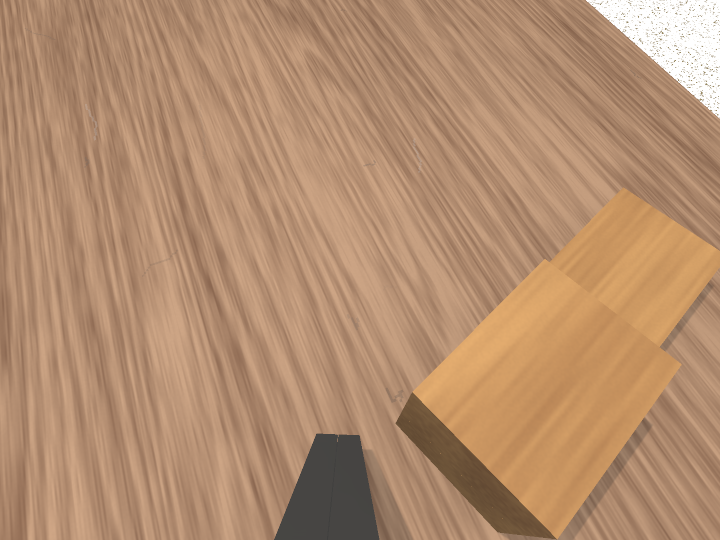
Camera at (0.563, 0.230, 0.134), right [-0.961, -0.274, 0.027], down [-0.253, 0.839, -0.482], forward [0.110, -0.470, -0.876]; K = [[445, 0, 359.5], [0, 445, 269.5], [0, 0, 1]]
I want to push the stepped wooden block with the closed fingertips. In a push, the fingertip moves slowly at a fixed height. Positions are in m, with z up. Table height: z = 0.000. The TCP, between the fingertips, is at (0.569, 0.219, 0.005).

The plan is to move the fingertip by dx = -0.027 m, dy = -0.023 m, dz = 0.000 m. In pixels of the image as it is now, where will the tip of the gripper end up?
(451, 405)

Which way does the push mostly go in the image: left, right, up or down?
right

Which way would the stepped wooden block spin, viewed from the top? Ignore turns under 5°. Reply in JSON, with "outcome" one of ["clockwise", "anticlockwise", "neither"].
{"outcome": "neither"}
